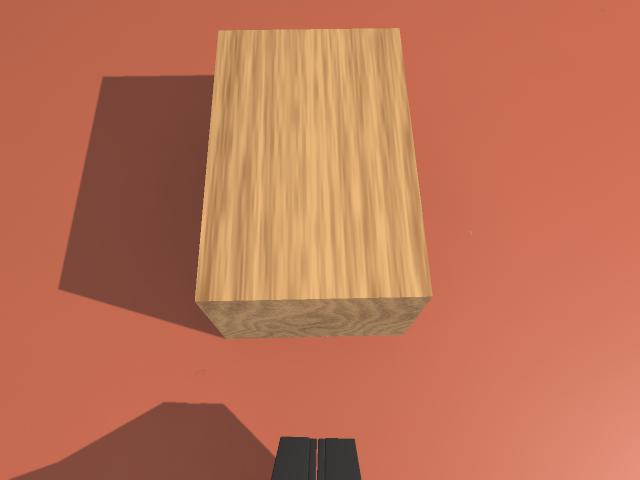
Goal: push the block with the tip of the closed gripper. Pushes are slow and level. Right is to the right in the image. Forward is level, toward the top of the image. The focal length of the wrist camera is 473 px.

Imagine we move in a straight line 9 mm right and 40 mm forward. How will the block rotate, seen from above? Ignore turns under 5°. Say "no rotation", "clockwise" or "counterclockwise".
counterclockwise

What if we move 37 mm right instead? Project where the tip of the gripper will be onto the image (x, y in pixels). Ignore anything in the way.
(515, 474)
